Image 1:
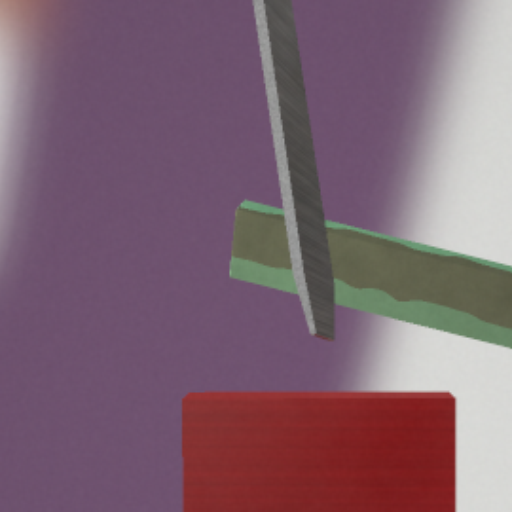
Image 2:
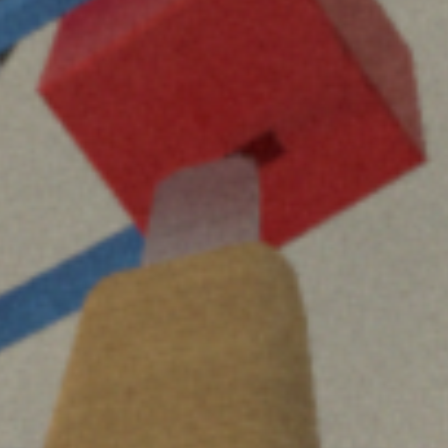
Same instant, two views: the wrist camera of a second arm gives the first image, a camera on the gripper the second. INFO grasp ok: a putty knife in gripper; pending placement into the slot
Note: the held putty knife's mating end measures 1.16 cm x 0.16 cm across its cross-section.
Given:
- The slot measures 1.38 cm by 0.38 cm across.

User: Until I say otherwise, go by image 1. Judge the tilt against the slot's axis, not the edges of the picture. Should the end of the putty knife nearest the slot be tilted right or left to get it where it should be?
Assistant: left
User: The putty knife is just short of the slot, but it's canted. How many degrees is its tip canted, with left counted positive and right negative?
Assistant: -8°
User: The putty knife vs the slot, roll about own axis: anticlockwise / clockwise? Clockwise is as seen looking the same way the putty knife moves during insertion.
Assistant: clockwise
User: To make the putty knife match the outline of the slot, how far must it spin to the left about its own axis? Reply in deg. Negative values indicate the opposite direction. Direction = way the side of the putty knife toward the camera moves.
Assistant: -20
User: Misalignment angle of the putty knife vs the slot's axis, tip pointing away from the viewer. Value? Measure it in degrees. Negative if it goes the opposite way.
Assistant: -8
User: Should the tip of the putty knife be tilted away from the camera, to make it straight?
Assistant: Yes
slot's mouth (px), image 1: (354, 391)
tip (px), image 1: (323, 337)
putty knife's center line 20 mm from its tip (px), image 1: (302, 199)
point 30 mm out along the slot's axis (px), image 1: (353, 174)
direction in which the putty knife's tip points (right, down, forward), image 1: [0.15, 0.98, -0.10]
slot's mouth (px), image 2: (232, 169)
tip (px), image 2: (208, 165)
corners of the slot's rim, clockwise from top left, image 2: (176, 185), (271, 128), (288, 152), (194, 209)
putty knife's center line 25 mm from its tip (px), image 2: (204, 212)
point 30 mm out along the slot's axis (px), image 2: (223, 275)
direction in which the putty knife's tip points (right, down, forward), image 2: [0.01, -0.17, 0.98]
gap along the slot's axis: 7 mm
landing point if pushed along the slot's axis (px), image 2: (211, 142)
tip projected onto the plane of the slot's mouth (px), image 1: (323, 391)
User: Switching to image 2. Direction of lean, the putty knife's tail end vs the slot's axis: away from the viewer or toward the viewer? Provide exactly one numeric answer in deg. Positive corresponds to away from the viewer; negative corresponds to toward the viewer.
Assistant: -11
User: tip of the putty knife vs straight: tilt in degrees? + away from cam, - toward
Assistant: +11°
